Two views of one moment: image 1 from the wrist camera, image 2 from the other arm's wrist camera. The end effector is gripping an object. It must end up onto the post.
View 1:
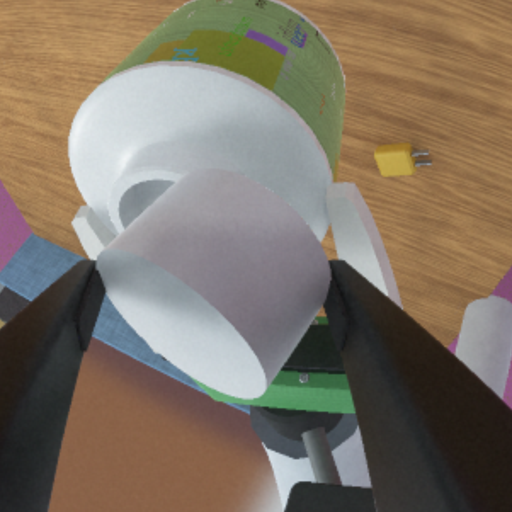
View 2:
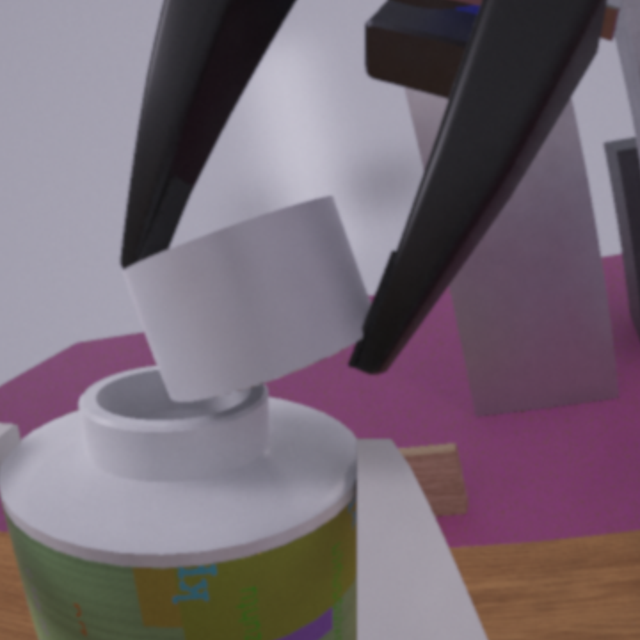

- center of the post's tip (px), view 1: [175, 228]
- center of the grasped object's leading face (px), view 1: [246, 247]
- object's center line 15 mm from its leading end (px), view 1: [212, 287]
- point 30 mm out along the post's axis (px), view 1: [138, 310]
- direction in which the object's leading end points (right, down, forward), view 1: [0.58, -0.65, 0.49]
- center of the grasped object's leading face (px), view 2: [273, 358]
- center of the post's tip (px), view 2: [173, 391]
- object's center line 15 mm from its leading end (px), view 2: [250, 296]
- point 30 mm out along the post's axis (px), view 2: [164, 264]
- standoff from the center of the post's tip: 8 mm
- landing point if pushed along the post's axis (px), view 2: [274, 393]
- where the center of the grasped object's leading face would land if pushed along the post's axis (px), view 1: [253, 224]
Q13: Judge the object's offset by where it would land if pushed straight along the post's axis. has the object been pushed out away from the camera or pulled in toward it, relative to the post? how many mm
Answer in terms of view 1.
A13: pulled in toward the camera, 14 mm
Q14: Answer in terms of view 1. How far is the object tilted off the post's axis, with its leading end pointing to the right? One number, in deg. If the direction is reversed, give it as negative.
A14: 18
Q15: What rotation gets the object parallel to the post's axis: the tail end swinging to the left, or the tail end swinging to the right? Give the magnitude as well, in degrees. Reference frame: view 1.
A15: 18 deg right
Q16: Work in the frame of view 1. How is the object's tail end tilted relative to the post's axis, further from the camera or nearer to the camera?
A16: further
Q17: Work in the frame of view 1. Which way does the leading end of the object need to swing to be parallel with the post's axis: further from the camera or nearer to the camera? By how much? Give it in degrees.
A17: 8 deg further
